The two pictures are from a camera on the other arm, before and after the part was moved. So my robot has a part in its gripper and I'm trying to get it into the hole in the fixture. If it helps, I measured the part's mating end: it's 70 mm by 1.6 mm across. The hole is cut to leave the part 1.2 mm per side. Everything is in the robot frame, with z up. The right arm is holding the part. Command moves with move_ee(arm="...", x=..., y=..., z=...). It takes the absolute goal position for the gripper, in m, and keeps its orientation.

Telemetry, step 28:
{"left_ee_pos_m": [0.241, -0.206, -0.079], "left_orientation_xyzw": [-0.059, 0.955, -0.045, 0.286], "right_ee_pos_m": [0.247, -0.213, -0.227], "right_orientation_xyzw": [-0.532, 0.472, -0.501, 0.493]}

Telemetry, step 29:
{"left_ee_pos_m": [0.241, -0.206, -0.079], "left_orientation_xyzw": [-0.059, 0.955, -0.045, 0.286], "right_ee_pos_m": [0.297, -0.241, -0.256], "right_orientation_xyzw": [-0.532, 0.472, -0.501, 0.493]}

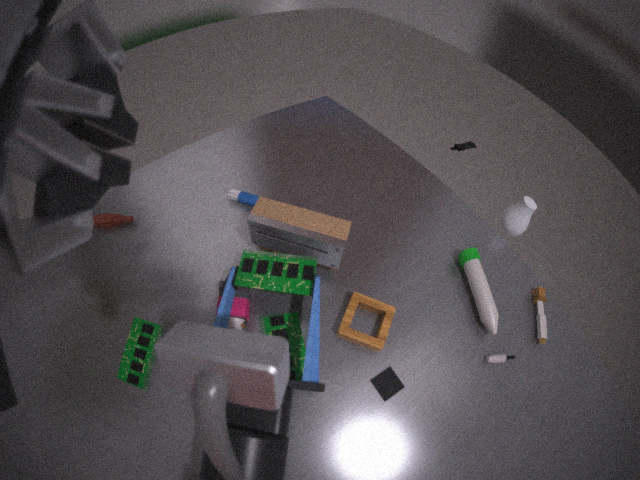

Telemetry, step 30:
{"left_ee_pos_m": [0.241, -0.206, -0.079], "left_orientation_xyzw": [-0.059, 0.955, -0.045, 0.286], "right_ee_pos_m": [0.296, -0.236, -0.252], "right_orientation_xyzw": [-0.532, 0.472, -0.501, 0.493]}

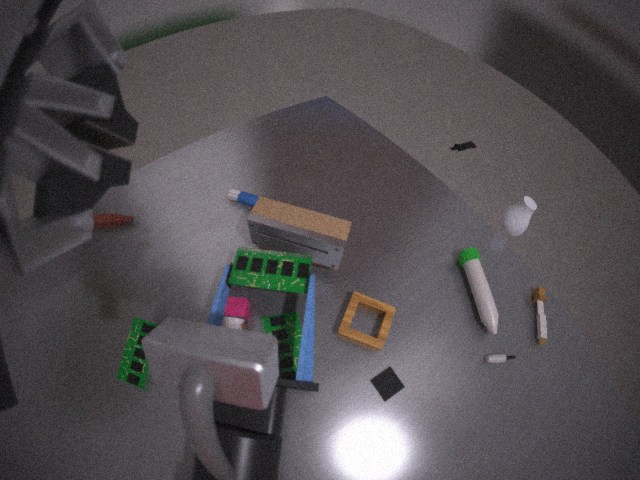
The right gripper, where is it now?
[0.296, -0.236, -0.252]
